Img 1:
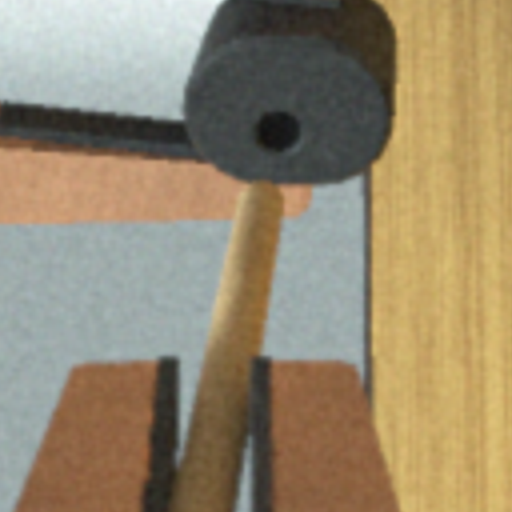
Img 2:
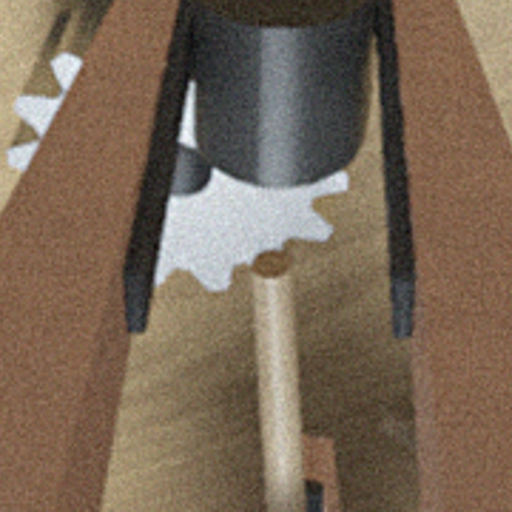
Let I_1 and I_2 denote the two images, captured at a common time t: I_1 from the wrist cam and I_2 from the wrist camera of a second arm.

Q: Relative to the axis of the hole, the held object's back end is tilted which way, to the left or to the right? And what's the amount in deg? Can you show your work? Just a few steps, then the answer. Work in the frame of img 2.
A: Leading end at (271, 263)
30 mm back along its center line: (284, 481)
If it were straight, that would be at (265, 485)
The difference has a component of 19.0 px to the right
At about 8.68 px/mm, that's 19.0 / 8.68 = 2.2 mm
Its back end leans asin(2.2 / 30) = 4° that way, so its leading end points to the left
Final answer: 4° right
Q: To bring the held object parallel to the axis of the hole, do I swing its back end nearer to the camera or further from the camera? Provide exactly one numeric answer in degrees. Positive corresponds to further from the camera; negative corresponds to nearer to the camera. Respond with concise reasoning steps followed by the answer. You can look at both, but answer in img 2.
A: Leading end at (271, 263)
30 mm back along its center line: (284, 481)
If it were straight, that would be at (265, 485)
The difference has a component of 3.0 px further from the camera
At about 8.16 px/mm, that's 3.0 / 8.16 = 0.4 mm
Its back end leans asin(0.4 / 30) = 1° that way, so its leading end points nearer to the camera
Final answer: -1
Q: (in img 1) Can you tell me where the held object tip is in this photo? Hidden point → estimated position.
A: (261, 202)
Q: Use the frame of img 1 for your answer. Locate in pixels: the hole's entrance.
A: (279, 133)
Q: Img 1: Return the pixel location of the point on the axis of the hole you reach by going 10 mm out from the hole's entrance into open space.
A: (269, 179)
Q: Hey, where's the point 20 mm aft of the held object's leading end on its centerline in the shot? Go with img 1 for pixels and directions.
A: (242, 306)
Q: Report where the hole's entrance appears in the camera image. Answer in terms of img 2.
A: (262, 124)
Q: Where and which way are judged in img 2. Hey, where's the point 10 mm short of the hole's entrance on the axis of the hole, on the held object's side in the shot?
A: (260, 206)
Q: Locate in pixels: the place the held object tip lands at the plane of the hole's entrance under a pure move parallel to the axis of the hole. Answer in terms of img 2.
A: (274, 126)
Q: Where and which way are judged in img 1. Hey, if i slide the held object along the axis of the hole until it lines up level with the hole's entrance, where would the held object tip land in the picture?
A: (279, 122)
